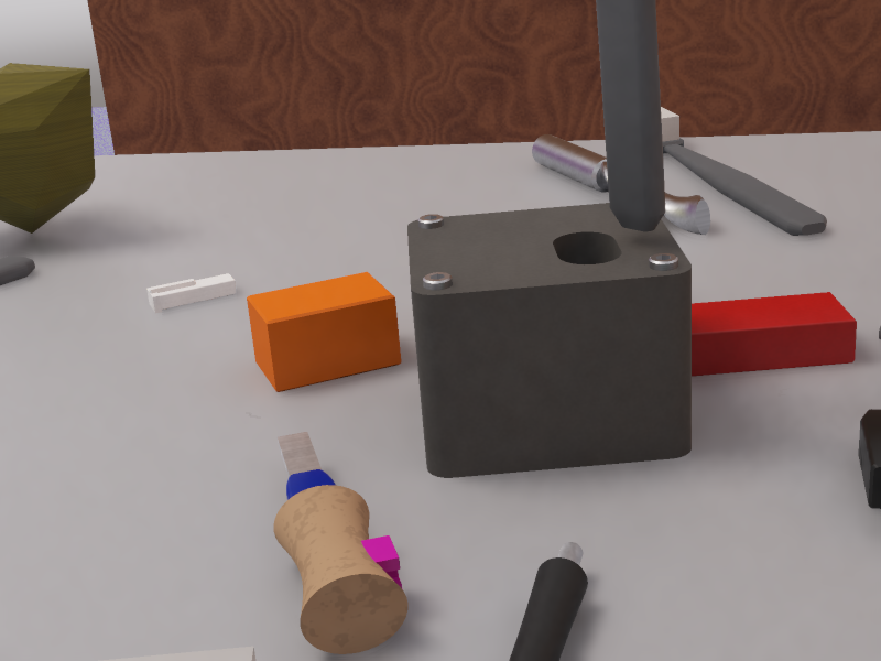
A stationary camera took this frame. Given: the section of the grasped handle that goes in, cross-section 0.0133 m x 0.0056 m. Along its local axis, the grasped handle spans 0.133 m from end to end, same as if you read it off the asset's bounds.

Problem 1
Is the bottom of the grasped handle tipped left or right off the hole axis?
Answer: right
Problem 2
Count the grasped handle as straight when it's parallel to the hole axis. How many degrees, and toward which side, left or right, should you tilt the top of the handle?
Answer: 2 degrees, right
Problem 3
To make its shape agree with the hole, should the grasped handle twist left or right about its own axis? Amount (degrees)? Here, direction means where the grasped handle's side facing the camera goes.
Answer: left, 41 degrees
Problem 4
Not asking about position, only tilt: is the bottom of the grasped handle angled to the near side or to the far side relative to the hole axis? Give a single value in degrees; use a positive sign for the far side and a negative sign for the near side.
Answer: +1
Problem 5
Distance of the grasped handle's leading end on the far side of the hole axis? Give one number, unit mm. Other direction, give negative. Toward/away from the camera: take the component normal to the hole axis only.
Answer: +1.8
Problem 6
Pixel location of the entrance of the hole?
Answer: x=586, y=247
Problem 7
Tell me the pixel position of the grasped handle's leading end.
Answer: x=638, y=227
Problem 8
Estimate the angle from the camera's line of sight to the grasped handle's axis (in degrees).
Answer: 70 degrees
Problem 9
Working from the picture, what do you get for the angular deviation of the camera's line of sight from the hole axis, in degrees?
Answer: 71 degrees
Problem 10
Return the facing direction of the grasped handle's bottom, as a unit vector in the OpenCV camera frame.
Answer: [0.12, 0.91, 0.40]
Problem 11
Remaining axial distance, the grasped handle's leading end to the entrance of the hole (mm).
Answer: 3.5 mm
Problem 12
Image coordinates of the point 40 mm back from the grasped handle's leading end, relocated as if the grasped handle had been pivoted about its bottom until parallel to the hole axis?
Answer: x=635, y=35
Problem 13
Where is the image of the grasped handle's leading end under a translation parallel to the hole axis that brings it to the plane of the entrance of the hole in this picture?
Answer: x=638, y=243
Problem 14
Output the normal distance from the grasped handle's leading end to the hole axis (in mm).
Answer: 11.1 mm
